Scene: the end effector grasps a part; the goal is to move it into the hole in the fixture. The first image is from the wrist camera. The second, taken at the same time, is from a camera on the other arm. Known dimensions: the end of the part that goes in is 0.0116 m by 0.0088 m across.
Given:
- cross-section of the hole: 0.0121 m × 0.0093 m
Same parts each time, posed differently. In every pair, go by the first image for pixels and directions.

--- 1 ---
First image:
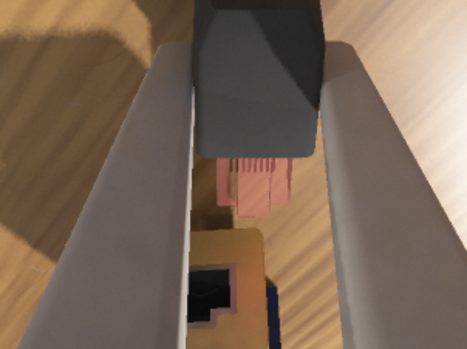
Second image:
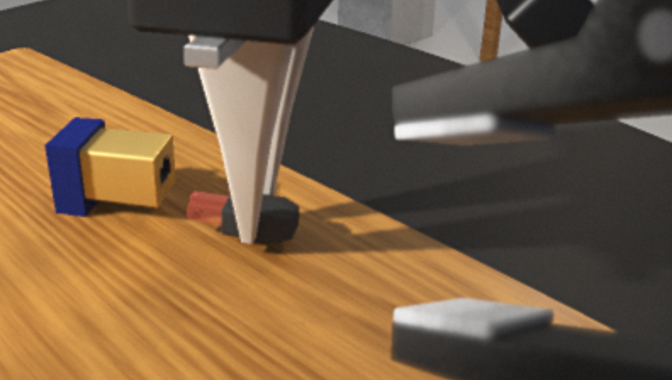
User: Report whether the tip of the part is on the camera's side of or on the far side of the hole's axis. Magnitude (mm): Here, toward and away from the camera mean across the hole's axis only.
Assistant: Far side, 8 mm
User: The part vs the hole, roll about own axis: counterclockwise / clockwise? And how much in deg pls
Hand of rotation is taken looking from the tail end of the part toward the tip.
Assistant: Clockwise, 1°
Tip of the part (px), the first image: (252, 190)
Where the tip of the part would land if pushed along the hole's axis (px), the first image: (255, 241)
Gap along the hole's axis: 15 mm

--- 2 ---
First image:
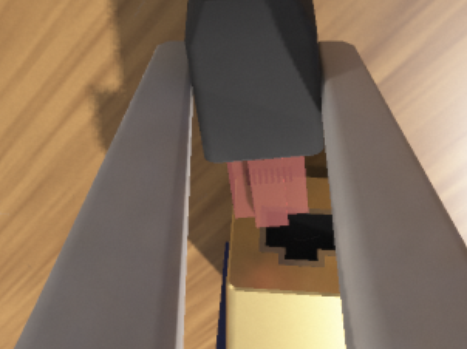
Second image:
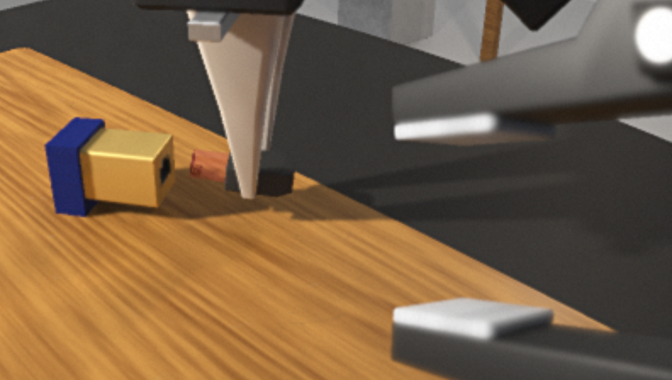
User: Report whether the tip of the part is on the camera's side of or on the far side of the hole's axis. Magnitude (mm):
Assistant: Camera's side, 2 mm
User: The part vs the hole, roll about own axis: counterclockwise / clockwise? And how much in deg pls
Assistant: Counterclockwise, 4°
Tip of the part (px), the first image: (271, 200)
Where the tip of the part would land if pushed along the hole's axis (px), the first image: (269, 237)
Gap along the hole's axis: 10 mm
